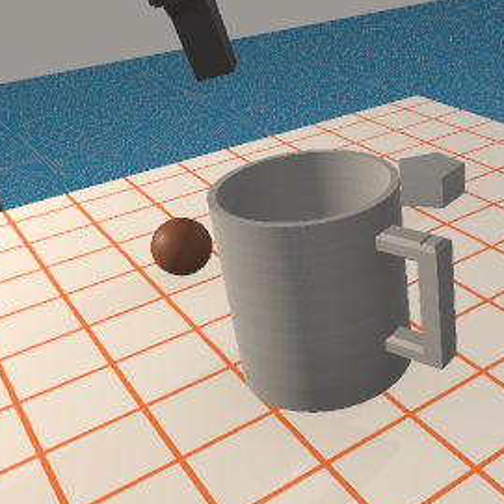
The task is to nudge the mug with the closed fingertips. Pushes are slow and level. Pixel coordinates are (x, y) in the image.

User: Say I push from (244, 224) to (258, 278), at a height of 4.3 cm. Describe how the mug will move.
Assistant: It slides, and turns counterclockwise by about 35° (seen from above).
